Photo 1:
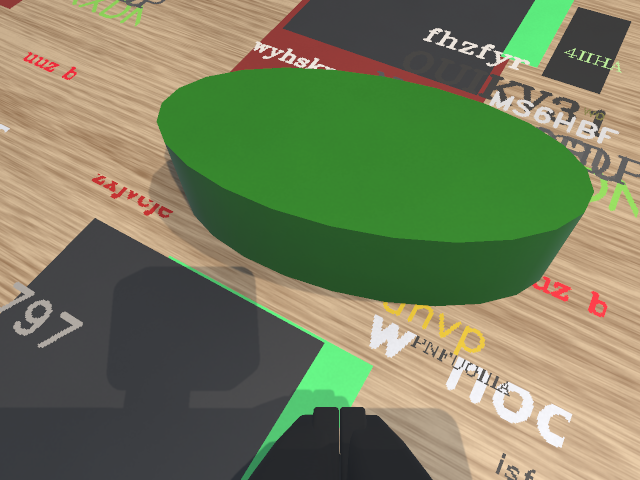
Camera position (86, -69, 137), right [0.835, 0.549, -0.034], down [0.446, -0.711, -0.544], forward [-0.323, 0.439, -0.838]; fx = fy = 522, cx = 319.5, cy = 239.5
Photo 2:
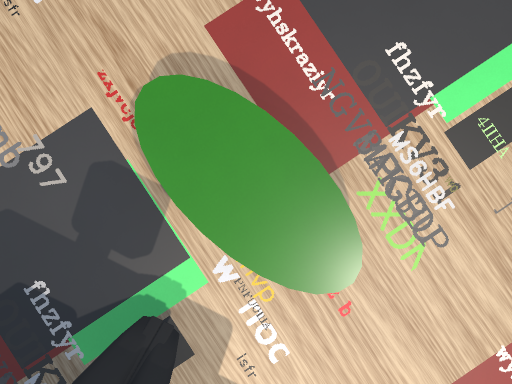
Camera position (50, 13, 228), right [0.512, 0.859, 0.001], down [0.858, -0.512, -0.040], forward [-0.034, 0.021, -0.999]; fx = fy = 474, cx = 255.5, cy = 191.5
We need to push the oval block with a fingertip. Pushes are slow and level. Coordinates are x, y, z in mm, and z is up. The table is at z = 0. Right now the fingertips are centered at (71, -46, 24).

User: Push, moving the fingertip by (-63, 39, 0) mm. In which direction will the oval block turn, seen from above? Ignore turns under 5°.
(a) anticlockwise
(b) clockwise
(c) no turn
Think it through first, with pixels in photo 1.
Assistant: The push goes from (339, 424) to (223, 177).
In photo 1, it goes mostly up.
The center of mass is at (358, 183). Projected to the push's height, it's at (359, 168).
The push's line passes left of the center of mass.
Pushing up, left of the center of mass, turns it clockwise.
Answer: b
